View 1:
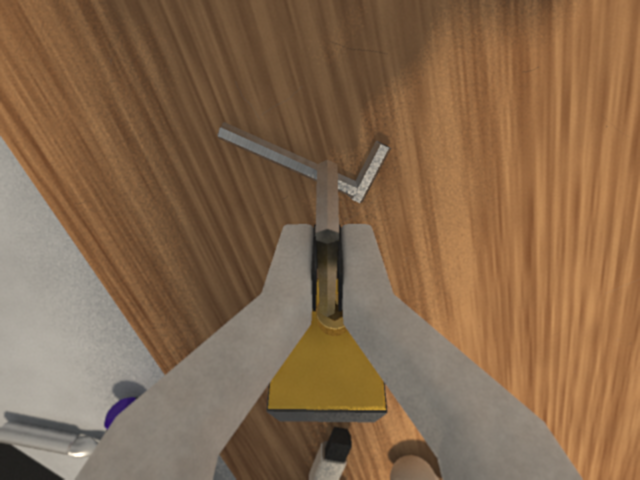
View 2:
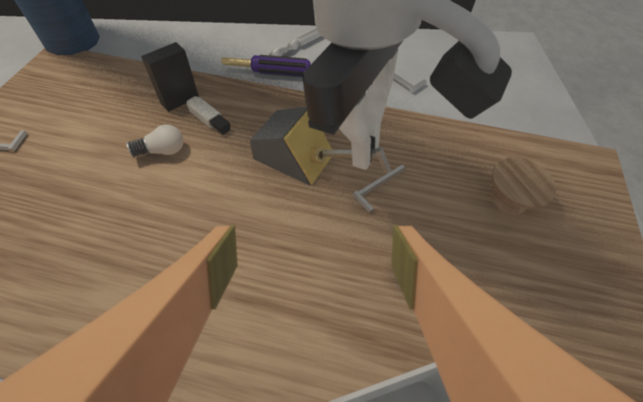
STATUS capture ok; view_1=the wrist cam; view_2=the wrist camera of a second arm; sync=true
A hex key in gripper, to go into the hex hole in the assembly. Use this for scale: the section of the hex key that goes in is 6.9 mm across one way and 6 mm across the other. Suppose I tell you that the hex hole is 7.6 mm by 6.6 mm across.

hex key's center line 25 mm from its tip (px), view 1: (327, 283)
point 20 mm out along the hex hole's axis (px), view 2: (338, 155)
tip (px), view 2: (324, 153)
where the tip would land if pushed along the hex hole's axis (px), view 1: (327, 310)
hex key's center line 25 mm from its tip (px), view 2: (346, 152)
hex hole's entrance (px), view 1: (334, 310)
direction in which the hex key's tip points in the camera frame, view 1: [0.02, 0.55, 0.84]
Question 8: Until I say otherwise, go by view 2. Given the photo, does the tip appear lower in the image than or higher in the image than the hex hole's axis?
higher
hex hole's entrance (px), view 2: (321, 155)
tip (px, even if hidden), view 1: (327, 309)
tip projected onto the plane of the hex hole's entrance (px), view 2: (323, 153)
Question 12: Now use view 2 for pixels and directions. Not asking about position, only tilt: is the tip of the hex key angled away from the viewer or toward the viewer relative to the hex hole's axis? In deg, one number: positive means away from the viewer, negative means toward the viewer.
0
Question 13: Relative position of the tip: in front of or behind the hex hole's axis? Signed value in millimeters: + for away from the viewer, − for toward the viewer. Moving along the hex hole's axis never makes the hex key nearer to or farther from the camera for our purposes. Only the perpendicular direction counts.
2.4
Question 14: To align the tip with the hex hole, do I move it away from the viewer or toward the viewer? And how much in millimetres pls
2.4 mm toward
